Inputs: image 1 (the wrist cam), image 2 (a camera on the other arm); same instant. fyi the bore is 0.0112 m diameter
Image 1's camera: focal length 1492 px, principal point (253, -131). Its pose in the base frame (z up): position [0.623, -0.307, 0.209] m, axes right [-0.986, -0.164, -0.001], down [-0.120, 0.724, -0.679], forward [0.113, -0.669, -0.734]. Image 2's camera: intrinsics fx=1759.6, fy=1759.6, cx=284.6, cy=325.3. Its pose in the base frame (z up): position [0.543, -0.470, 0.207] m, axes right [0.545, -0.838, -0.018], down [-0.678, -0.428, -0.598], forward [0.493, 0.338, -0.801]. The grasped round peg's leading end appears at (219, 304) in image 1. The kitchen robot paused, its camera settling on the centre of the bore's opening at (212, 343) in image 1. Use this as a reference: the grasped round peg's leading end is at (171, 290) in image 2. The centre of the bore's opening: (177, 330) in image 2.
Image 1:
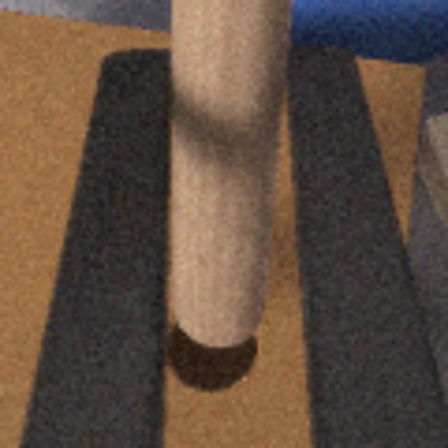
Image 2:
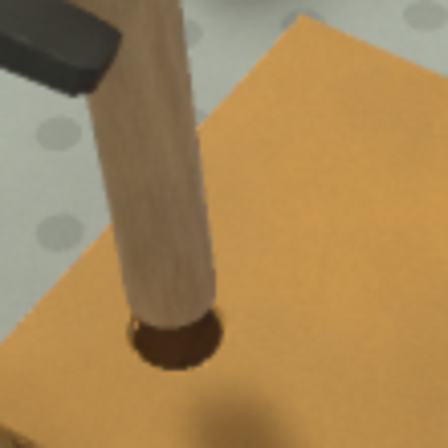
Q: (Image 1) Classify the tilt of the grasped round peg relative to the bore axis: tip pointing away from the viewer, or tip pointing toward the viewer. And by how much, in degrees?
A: away, 0.7°
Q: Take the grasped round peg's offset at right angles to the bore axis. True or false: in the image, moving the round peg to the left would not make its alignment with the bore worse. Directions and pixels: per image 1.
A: True
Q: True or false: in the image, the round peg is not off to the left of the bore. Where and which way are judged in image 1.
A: True
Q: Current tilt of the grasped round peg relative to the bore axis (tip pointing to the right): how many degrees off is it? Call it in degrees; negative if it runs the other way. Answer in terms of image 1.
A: -2.1
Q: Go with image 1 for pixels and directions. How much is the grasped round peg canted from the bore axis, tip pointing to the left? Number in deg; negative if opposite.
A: +2.1
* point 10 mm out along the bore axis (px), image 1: (210, 305)
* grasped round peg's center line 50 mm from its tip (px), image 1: (229, 61)
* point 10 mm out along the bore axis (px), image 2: (171, 280)
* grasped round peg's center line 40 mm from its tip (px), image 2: (132, 50)
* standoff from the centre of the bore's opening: 9.6 mm
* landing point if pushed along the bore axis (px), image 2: (176, 338)
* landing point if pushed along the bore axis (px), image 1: (221, 340)
